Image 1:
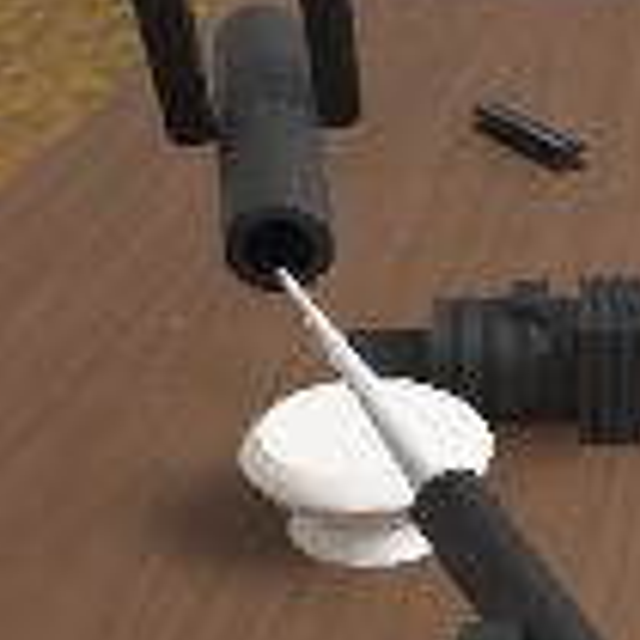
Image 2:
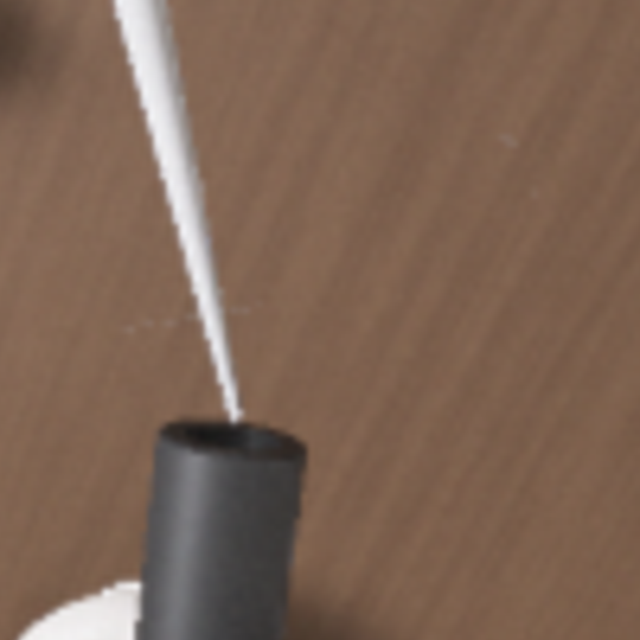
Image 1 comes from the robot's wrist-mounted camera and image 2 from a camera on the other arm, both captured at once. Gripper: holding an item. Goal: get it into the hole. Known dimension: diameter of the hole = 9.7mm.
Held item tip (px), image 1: (280, 272)
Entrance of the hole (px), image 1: (279, 249)
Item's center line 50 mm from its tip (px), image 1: (443, 495)
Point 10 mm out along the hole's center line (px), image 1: (282, 294)
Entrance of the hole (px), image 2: (232, 437)
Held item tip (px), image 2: (236, 417)
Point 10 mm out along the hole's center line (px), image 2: (244, 338)
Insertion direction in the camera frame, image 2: [-0.11, 0.95, 0.28]
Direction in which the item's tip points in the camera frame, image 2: [0.23, 0.94, 0.26]
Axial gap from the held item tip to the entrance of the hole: 1 mm
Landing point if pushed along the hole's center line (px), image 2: (235, 431)
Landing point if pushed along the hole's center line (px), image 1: (280, 265)
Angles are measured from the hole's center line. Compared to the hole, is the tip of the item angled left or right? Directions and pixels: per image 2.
Right.
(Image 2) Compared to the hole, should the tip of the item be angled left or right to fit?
Left.
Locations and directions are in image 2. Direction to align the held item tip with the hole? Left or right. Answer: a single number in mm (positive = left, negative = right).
0
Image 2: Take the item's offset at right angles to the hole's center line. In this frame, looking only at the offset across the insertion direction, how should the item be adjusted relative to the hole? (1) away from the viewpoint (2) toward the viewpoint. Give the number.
2
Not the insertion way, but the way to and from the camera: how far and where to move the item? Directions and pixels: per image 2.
3 mm closer to the camera
